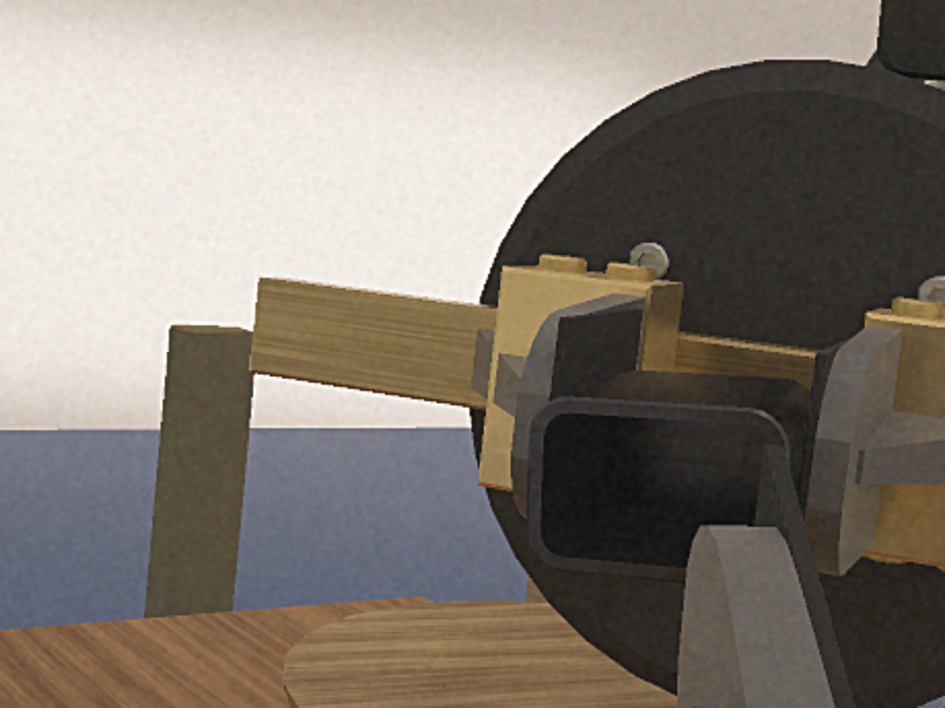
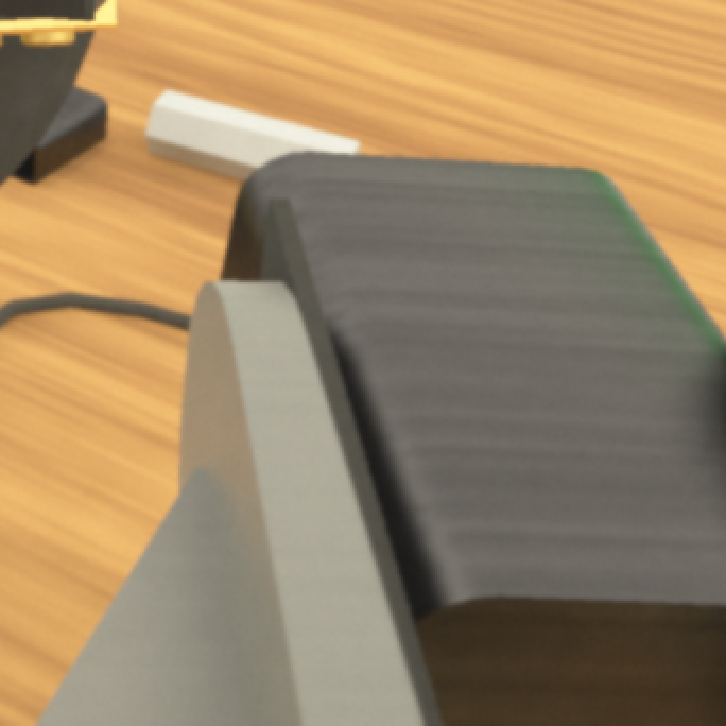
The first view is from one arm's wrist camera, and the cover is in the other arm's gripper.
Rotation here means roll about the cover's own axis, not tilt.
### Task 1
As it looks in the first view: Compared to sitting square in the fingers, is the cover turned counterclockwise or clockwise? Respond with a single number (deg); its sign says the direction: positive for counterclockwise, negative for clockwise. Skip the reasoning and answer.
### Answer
+5
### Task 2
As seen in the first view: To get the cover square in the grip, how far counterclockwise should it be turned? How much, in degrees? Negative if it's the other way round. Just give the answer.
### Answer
-5
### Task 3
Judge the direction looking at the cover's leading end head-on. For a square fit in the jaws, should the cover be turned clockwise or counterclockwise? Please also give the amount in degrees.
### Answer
Clockwise, 5°
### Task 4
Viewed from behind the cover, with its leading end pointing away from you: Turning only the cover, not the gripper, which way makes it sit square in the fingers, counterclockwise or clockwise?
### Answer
Counterclockwise
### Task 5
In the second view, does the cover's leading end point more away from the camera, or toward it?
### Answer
Away
